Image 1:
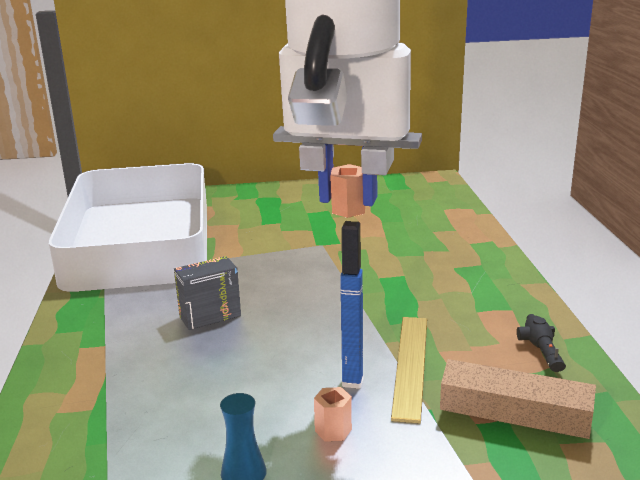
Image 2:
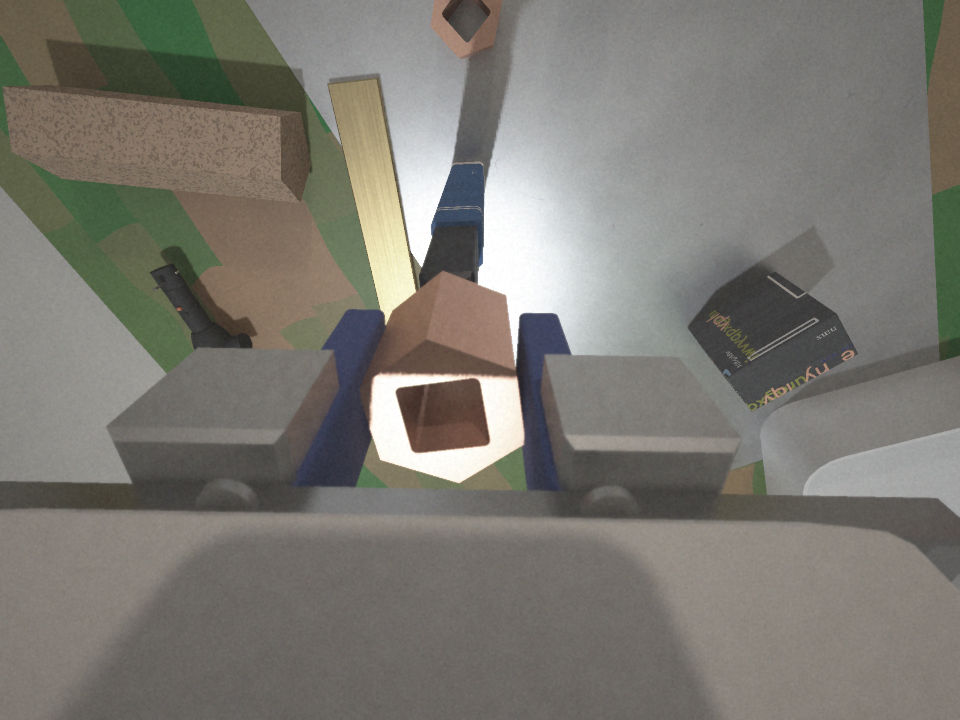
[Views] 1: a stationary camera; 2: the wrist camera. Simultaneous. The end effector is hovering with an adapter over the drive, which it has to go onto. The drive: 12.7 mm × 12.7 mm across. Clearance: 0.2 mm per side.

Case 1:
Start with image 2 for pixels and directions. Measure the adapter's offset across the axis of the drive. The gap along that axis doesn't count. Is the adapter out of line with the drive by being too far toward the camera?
No

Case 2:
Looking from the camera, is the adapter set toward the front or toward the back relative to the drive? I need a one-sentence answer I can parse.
It is set toward the back.

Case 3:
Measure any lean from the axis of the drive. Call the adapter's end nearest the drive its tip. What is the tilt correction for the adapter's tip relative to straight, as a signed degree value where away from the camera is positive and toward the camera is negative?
-3°

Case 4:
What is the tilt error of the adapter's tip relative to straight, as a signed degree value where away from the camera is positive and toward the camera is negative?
+3°

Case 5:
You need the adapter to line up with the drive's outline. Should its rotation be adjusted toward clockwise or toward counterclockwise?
It should be adjusted toward clockwise.

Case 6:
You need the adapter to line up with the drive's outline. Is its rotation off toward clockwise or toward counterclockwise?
It's off toward counterclockwise.

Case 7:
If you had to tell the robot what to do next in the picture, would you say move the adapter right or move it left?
I'd say move it left.
